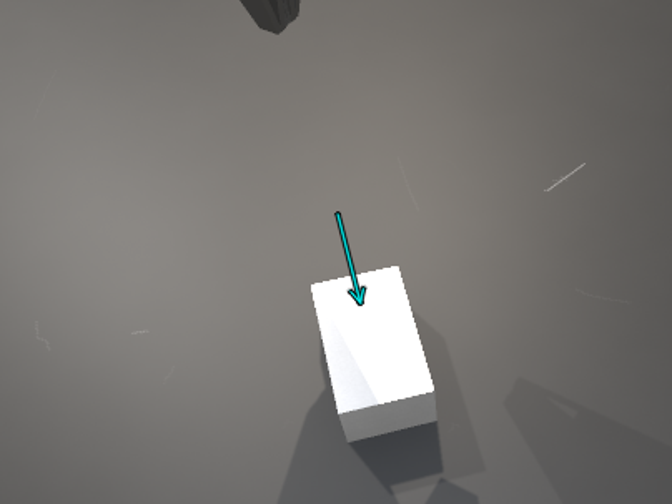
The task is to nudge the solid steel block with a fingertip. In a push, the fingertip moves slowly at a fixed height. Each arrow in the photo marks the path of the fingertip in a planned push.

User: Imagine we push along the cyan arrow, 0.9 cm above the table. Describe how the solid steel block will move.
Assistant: It slides along with almost no turn.
